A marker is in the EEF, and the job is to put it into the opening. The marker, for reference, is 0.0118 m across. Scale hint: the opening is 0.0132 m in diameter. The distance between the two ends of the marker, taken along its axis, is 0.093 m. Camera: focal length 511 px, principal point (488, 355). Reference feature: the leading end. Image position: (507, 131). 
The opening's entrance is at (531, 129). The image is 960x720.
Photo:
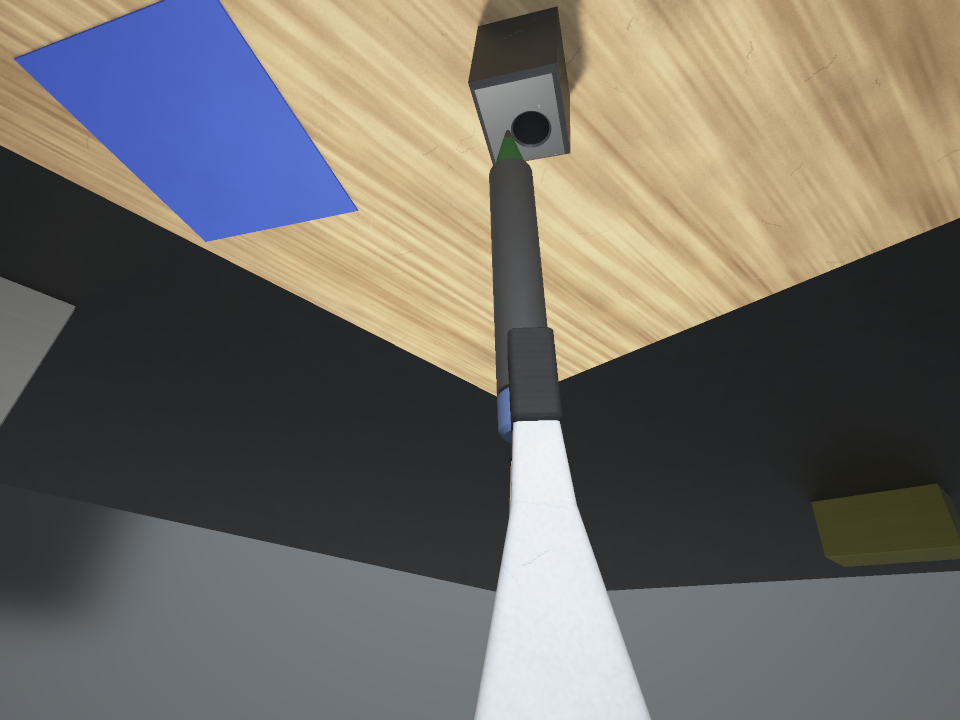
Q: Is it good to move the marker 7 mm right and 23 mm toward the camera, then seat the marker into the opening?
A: Not yet. That move goes the wrong way. Tilt the marker's back end 5.8 deg left, pivoting on its leading end. Move the marker 7 mm right and 23 mm away from the camera. Then push it straight in.
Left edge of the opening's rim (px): (512, 128)
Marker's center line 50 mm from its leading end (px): (516, 266)
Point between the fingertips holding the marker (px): (526, 366)
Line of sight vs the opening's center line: 34.0 deg
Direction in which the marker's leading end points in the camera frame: [-0.02, -0.86, 0.50]
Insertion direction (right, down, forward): [0.08, -0.84, 0.53]
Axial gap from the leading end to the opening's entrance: 36 mm
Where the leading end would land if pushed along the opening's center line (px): (514, 64)
